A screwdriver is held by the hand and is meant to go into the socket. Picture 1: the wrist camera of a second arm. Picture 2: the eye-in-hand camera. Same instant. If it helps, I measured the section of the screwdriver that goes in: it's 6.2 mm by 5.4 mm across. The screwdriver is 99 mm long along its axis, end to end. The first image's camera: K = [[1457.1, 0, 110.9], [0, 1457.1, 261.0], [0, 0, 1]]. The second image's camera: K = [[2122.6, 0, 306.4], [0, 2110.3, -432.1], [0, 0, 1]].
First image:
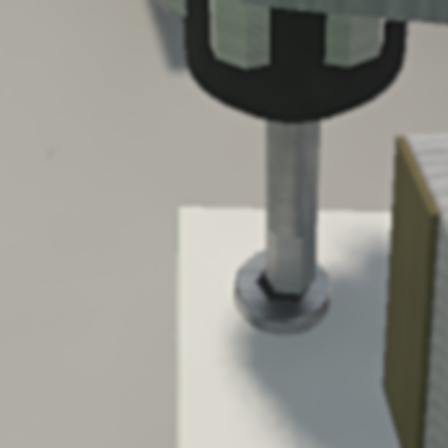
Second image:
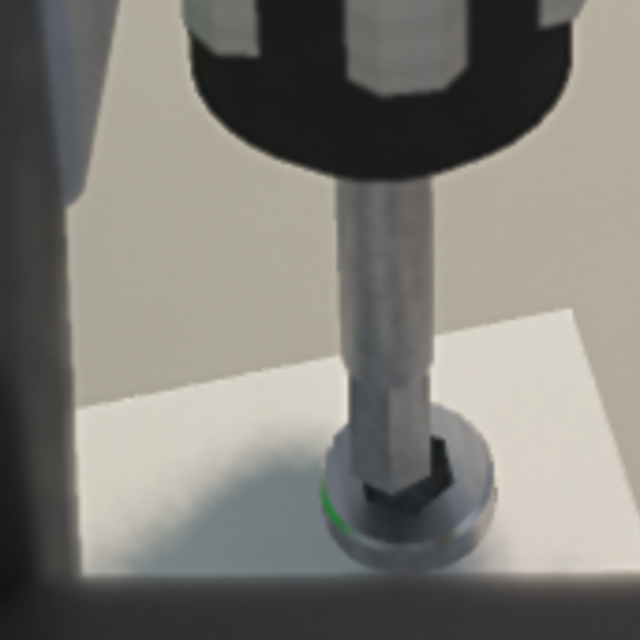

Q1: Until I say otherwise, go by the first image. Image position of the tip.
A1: (290, 278)

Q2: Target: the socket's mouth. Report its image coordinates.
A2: (283, 282)

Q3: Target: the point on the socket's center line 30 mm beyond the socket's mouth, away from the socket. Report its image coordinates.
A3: (309, 112)

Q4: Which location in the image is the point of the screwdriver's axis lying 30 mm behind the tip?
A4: (293, 88)

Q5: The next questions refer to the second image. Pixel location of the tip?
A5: (390, 461)

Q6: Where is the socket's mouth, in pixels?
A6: (405, 469)

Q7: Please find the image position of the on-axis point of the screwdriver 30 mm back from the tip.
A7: (382, 115)

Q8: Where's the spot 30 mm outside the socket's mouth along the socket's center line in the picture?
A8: (363, 163)

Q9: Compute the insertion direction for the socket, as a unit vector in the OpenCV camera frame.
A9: [0.11, 0.85, 0.51]

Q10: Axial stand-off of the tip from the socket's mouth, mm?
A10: 2 mm

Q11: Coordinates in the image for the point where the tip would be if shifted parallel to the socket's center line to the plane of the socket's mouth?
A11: (393, 480)

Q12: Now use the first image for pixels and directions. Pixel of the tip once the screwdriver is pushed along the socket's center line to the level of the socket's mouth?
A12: (288, 289)

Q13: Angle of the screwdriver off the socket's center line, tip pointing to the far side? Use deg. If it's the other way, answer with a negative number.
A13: -4.3

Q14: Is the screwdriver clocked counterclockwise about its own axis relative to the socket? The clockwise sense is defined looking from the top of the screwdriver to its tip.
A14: No

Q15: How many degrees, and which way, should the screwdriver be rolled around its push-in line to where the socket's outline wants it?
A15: 9.6° counterclockwise.

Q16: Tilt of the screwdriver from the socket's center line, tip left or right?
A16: Right

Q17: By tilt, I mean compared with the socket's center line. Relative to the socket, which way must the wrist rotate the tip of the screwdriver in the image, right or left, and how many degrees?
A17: Left, 5.4 degrees

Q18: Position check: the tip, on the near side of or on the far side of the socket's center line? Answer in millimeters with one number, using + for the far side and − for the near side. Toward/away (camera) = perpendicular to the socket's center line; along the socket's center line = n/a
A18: -1

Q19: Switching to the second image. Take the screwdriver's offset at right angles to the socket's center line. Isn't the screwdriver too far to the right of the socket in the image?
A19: No

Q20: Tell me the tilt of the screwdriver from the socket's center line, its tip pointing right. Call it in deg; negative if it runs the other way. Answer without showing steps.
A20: -4.8

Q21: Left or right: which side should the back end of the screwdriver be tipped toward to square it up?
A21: Left
